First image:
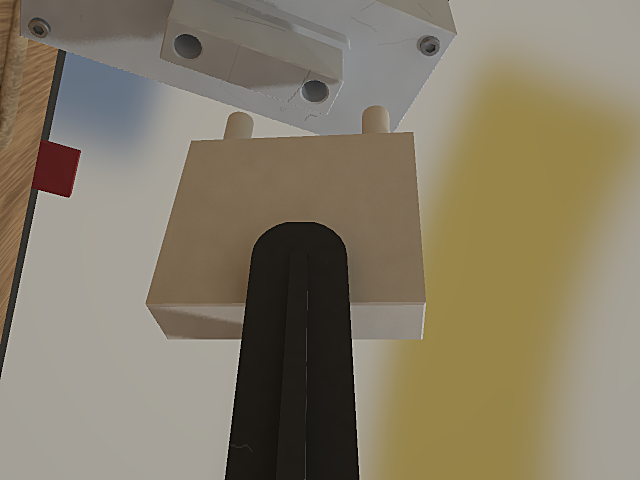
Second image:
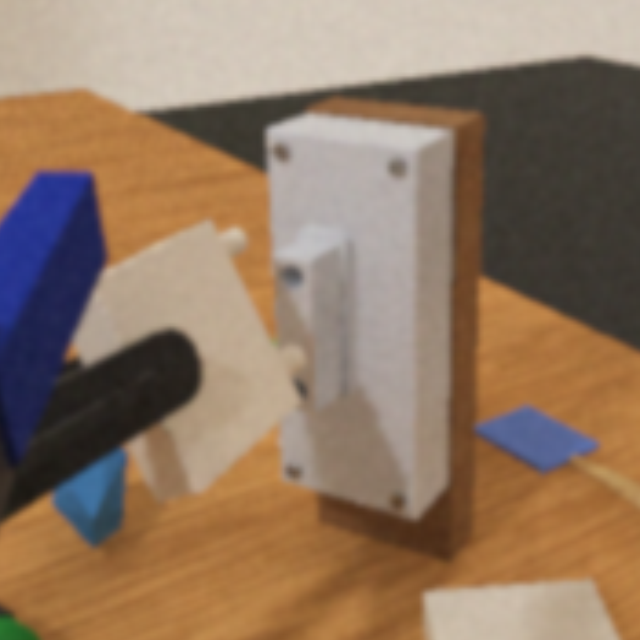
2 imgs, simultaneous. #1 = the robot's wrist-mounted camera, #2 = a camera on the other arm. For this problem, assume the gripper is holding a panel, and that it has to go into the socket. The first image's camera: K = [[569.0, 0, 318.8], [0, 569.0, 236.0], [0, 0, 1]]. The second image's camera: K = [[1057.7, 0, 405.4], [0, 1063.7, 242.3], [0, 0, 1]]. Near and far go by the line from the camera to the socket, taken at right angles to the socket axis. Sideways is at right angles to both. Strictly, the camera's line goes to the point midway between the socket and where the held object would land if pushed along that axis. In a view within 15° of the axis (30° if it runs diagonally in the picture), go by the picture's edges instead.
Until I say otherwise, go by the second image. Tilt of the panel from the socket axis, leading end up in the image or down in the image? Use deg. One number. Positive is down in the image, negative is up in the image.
-3
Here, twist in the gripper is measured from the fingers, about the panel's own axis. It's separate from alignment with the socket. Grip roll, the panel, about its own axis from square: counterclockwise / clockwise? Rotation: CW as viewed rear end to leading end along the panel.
Counterclockwise
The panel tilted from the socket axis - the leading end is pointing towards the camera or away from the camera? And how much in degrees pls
Away, 2°
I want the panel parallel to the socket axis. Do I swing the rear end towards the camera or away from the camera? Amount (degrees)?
Away, 2°
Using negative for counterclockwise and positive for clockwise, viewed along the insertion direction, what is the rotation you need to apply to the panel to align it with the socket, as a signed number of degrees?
+28°
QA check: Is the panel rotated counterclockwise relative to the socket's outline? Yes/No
Yes
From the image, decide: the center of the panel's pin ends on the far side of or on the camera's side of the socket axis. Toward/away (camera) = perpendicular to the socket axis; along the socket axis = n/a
Camera's side
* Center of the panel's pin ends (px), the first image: (307, 117)
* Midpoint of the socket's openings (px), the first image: (253, 70)
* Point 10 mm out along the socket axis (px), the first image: (249, 94)
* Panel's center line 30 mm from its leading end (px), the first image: (298, 209)
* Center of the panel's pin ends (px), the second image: (266, 298)
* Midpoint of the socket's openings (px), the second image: (294, 335)
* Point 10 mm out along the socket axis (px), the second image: (273, 349)
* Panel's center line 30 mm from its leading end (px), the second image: (200, 344)
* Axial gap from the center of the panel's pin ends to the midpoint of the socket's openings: 12 mm
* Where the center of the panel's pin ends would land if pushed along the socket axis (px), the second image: (291, 283)
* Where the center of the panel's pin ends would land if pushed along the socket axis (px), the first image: (308, 89)
